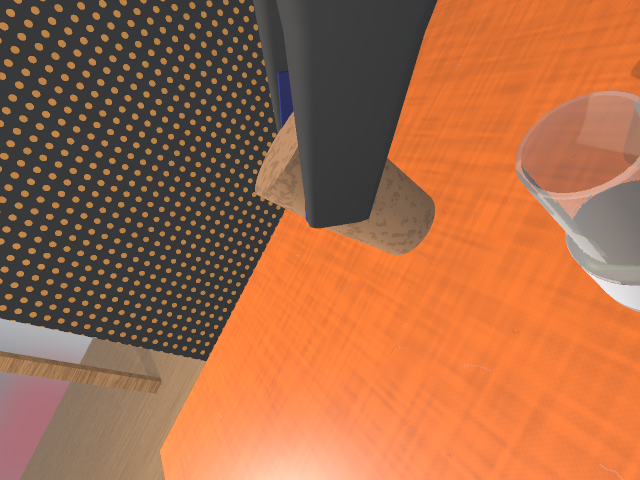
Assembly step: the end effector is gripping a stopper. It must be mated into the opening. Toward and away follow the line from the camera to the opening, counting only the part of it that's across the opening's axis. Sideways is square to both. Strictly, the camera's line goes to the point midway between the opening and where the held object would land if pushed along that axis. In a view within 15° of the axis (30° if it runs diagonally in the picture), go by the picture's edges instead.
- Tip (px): [407, 224]
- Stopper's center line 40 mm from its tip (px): [295, 155]
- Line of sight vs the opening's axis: 38 degrees
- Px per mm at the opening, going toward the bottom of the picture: 5.1
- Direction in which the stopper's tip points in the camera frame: [0.81, 0.42, 0.41]
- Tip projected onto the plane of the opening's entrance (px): [418, 231]

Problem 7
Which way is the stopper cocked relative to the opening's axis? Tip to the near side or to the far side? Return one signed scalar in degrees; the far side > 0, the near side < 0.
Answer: -9

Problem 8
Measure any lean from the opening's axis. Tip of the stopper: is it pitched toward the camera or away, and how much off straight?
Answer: Toward, 9°

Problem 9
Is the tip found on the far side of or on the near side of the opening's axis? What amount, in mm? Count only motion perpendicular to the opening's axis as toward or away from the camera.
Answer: Far side, 14 mm
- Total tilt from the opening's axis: 10 degrees
